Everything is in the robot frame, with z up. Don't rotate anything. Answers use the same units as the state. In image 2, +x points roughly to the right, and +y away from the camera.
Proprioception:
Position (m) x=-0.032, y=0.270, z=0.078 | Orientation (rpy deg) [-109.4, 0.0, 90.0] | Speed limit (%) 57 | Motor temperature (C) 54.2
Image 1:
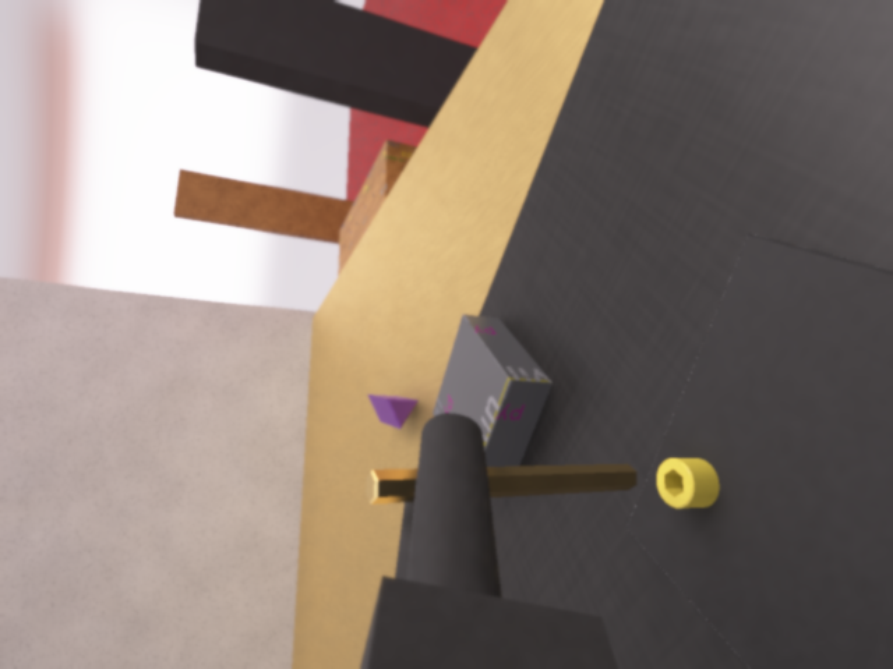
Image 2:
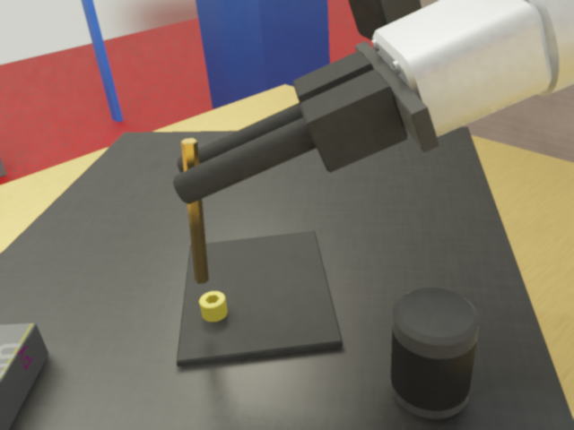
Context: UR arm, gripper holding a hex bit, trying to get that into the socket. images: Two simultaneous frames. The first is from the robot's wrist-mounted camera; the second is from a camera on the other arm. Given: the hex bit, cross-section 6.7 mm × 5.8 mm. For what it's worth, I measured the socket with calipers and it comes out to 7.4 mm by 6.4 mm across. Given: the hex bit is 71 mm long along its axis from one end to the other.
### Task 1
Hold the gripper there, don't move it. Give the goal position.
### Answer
x=-0.032, y=0.270, z=0.078
